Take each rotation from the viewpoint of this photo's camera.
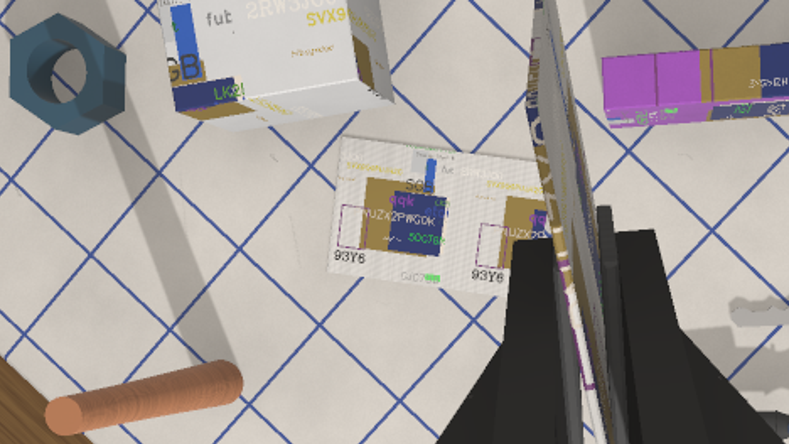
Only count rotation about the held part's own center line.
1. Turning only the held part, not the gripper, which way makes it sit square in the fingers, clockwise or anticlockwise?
clockwise
